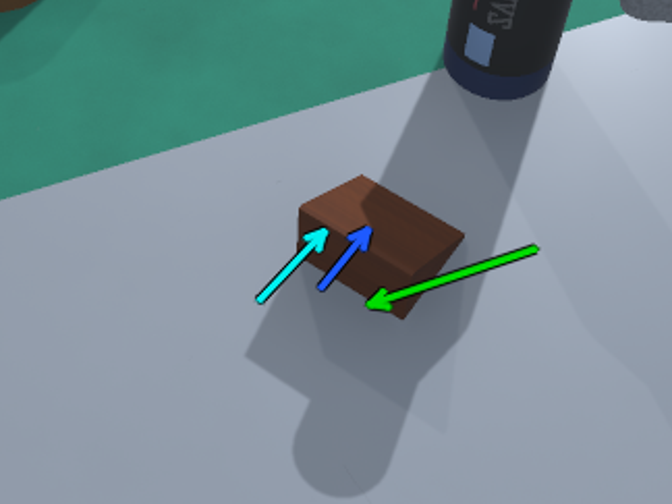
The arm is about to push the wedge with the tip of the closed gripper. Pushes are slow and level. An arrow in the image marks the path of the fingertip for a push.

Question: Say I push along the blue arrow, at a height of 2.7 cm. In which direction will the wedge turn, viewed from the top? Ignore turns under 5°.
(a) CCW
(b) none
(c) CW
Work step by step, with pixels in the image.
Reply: The push goes from [321, 287] to [367, 230].
In the image, it goes mostly up.
The center of mass is at [374, 241]. Projected to the push's height, it's at [378, 217].
The push's line passes through the center of mass.
Pushing up, through the center of mass, slides it with almost no turn.
Answer: b
